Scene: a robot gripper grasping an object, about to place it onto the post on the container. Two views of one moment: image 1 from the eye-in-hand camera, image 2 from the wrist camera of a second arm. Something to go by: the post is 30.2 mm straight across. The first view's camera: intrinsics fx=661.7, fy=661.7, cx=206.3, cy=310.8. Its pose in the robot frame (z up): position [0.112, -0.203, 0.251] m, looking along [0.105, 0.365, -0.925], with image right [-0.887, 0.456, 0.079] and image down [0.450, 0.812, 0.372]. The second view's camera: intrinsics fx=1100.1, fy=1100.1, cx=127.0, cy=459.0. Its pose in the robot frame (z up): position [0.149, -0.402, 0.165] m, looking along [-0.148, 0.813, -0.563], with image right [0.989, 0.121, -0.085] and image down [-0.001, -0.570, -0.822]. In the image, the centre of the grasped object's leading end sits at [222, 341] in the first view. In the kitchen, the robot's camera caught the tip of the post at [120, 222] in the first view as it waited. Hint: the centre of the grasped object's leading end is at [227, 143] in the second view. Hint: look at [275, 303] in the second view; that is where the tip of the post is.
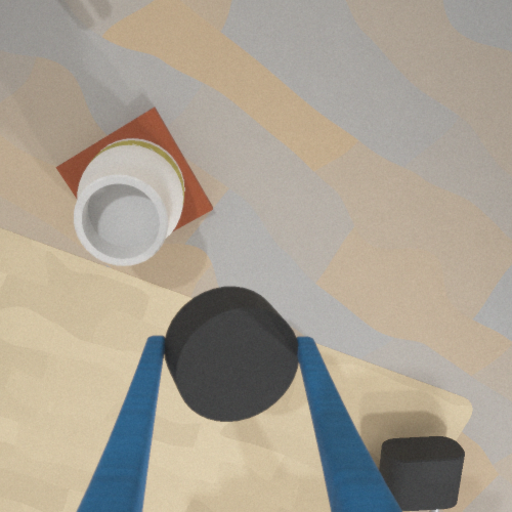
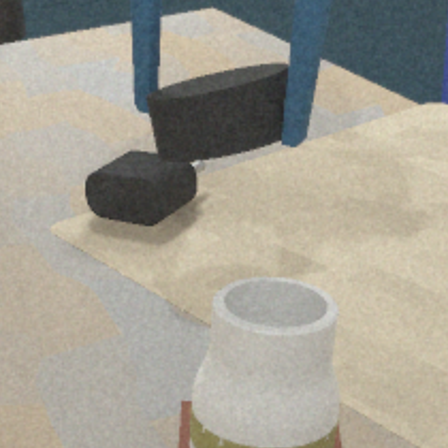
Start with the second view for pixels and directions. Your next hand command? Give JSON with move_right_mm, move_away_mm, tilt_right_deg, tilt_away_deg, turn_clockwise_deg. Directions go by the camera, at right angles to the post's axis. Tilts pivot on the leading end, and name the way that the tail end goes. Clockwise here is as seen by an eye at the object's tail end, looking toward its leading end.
{"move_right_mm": 15.4, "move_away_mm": -41.5, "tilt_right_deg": 15, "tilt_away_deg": -8, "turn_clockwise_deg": 0}
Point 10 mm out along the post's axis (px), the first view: [116, 232]
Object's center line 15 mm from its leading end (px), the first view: [238, 365]
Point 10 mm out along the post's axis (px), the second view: [279, 264]
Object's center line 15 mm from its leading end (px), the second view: [217, 83]
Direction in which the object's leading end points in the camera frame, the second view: [0.22, 0.89, 0.41]
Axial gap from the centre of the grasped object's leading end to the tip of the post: 24.1 mm
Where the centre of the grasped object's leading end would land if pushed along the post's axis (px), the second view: [221, 230]
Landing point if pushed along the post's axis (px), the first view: [221, 308]
